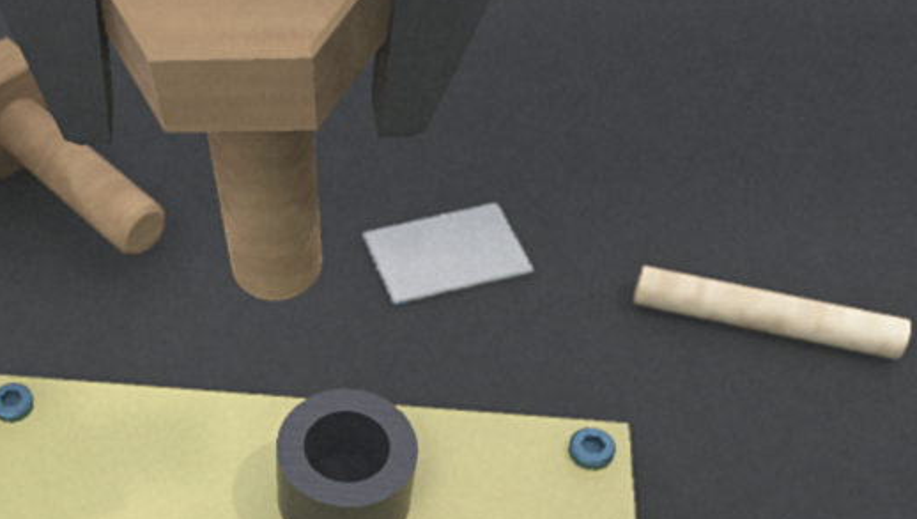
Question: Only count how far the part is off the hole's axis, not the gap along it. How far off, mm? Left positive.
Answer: 8.9 mm
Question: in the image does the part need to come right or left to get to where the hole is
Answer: right
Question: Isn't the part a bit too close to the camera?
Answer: Yes
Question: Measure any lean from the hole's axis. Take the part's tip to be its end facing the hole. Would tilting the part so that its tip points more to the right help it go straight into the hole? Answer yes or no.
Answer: no
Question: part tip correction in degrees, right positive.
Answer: -2.9
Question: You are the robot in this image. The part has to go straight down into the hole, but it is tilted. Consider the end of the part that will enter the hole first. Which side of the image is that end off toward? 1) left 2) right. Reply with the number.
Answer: 2
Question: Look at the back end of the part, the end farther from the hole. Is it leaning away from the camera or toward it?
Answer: Toward it
